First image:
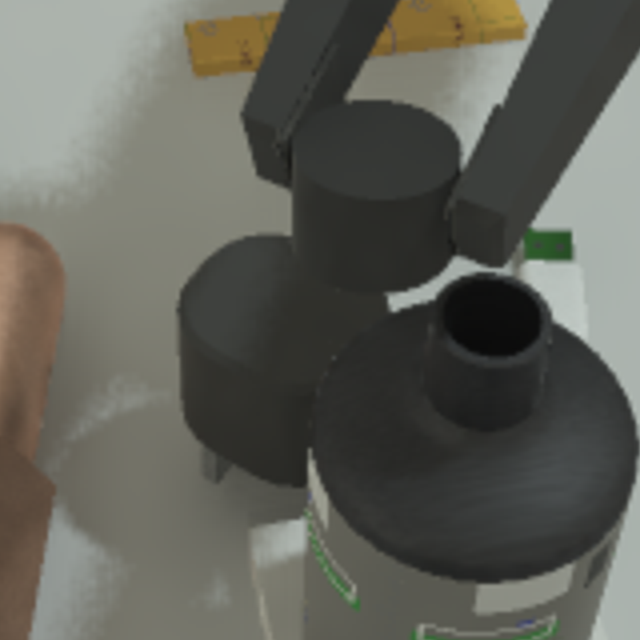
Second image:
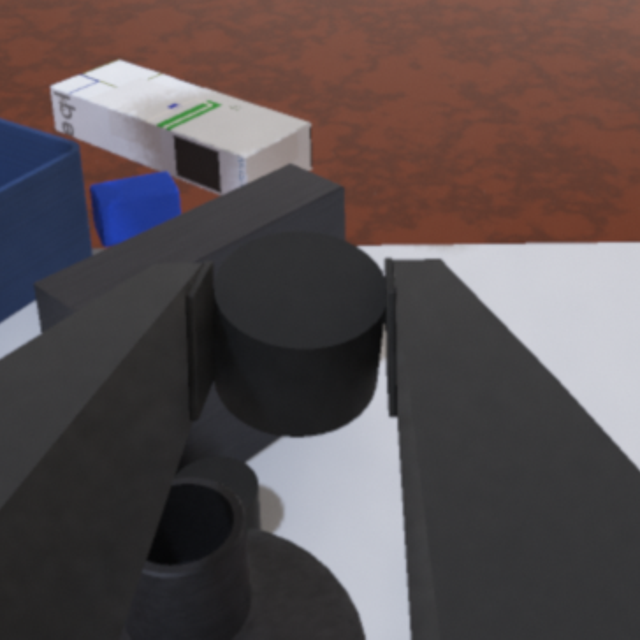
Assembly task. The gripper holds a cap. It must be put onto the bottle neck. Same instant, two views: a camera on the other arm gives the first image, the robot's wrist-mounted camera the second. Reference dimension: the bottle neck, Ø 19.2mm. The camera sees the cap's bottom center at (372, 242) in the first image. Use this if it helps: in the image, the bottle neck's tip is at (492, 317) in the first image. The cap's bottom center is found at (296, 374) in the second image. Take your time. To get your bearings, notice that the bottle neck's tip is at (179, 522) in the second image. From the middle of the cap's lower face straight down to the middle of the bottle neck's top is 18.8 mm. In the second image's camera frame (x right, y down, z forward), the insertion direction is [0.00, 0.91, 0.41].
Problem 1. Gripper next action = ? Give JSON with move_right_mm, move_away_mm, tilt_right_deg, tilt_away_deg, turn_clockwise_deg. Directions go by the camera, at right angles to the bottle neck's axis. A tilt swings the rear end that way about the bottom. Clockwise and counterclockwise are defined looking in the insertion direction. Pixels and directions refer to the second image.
{"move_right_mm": -18.2, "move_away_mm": -7.6, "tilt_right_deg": -3, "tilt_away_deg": 8, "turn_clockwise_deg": 0}
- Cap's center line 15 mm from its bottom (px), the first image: (376, 160)
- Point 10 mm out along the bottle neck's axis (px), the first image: (499, 275)
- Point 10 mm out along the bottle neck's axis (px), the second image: (174, 469)
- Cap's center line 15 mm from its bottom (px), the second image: (301, 298)
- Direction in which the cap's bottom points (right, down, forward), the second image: [-0.08, 0.84, 0.53]
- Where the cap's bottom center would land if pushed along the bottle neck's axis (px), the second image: (299, 472)
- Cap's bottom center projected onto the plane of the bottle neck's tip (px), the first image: (366, 323)
